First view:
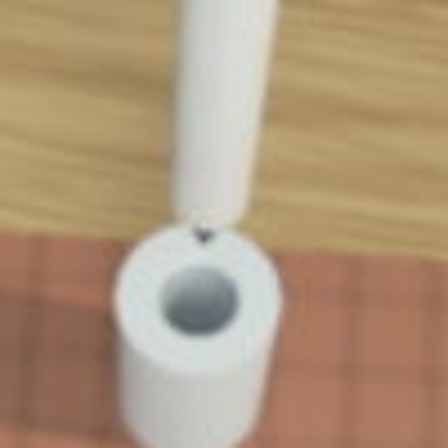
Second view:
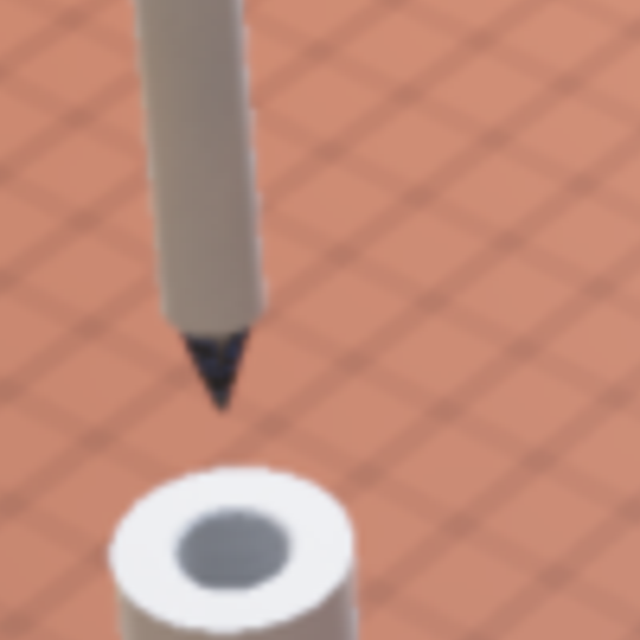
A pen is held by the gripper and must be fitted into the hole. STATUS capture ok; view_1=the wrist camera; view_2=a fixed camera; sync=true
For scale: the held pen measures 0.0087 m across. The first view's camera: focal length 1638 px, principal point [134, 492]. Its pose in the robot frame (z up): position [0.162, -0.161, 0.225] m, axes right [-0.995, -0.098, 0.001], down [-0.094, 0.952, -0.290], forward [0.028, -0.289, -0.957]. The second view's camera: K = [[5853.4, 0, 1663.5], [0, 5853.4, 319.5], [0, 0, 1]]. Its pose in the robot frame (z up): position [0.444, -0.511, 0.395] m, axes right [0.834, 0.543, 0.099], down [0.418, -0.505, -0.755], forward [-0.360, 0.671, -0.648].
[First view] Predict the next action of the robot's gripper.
It's lined up and straight, so slide it straight in.
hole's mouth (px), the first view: [198, 298]
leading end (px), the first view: [203, 243]
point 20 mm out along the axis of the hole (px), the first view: [204, 227]
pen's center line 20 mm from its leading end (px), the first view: [212, 160]
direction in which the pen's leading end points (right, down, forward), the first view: [0.00, 0.29, 0.96]
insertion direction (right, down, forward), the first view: [0.00, 0.29, 0.96]
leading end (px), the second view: [222, 411]
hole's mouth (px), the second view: [232, 548]
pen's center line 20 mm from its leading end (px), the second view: [207, 232]
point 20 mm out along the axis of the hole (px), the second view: [218, 377]
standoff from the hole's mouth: 16.1 mm
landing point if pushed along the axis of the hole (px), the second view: [233, 547]
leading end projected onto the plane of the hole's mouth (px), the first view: [198, 299]
